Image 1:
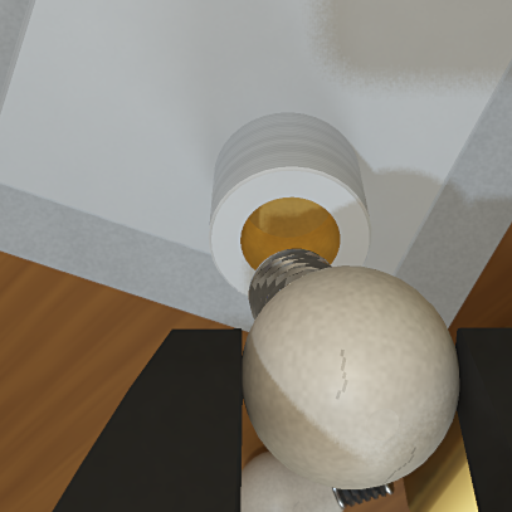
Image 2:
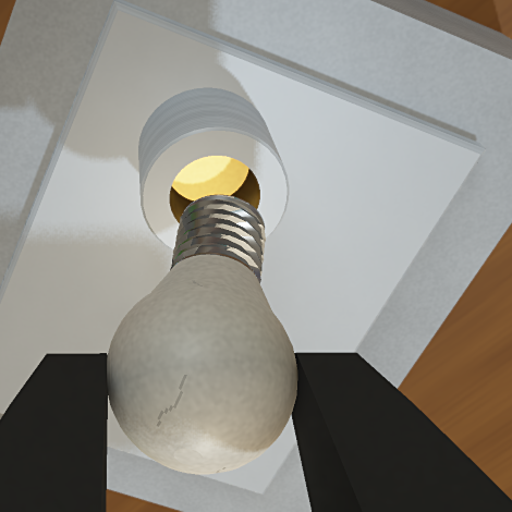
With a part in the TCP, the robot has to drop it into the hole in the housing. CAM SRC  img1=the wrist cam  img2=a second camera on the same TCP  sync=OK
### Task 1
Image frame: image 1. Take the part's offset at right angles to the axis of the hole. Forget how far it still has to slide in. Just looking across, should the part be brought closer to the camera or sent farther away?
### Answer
closer

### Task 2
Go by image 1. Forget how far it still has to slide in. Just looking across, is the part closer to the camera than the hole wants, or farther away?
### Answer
farther away

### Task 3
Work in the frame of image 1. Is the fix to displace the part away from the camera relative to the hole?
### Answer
No

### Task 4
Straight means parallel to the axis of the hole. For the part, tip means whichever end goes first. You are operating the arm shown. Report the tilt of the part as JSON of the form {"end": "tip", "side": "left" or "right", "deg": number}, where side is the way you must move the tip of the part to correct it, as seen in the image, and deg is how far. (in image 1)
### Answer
{"end": "tip", "side": "right", "deg": 12}

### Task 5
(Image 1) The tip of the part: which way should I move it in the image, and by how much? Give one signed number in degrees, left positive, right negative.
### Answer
-12°

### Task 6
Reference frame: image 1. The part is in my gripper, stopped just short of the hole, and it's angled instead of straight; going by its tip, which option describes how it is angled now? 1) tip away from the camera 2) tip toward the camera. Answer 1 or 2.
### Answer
1
